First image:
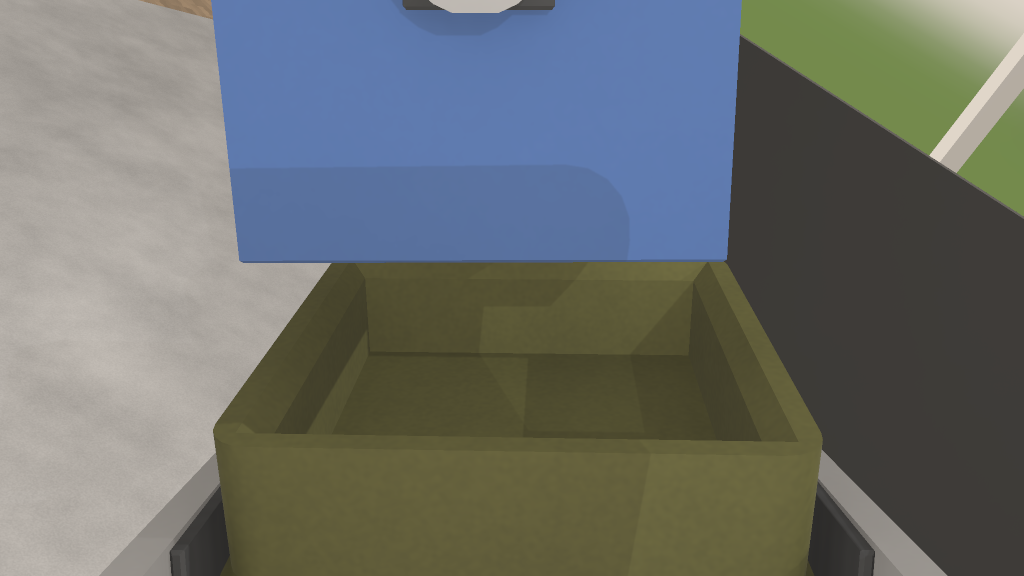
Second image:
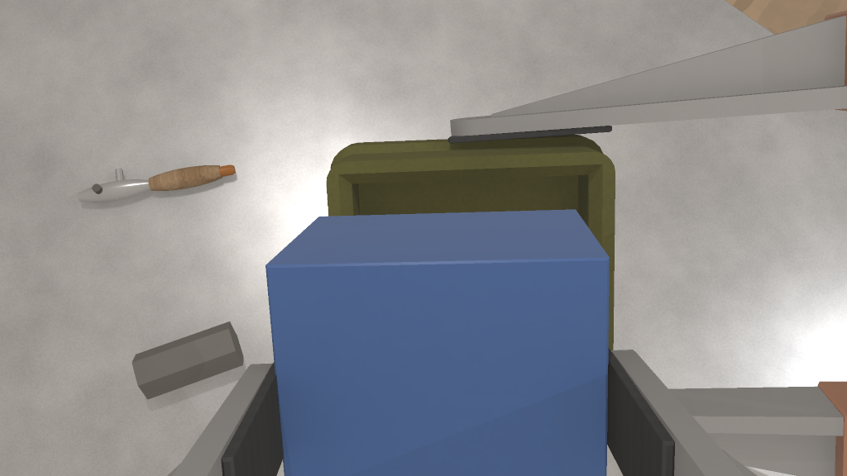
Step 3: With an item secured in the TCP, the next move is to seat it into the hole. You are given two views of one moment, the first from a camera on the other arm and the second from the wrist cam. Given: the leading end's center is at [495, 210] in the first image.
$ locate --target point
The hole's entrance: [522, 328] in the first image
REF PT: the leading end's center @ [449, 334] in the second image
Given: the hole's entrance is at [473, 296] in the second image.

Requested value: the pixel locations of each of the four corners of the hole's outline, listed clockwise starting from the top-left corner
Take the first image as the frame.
[364, 263], [694, 265], [767, 429], [266, 421]
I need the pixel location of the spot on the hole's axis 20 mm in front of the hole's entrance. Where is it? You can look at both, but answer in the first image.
[521, 138]
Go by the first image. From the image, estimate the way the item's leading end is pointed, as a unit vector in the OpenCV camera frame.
[0.02, 0.95, 0.30]
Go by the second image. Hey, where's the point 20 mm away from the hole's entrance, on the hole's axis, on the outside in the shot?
[479, 333]
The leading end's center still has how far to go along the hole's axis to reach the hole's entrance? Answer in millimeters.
11.5 mm
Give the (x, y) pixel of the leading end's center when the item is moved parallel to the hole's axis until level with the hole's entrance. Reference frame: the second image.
[449, 313]
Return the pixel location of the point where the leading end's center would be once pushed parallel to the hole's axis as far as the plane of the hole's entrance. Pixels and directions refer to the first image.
[496, 312]
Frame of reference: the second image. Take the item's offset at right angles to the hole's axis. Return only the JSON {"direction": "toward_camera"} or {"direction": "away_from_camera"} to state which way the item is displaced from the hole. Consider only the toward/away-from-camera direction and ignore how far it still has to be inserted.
{"direction": "away_from_camera"}
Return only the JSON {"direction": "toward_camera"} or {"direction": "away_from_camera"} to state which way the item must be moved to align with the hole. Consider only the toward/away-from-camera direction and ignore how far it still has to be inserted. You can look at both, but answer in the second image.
{"direction": "toward_camera"}
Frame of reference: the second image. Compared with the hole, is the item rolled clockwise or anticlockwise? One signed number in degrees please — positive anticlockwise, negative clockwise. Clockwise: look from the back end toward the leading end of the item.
0
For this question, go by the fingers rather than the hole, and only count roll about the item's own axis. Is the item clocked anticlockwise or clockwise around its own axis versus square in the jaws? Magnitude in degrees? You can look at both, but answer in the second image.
0 degrees
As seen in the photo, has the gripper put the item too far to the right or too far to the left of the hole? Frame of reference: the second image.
It has put it too far to the left.
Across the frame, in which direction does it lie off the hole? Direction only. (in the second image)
left
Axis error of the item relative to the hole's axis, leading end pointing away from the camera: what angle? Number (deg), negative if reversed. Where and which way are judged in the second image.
0
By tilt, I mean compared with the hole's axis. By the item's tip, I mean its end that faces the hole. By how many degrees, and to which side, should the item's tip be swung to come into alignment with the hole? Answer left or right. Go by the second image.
3 degrees, left
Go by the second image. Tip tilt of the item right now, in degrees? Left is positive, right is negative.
-3°
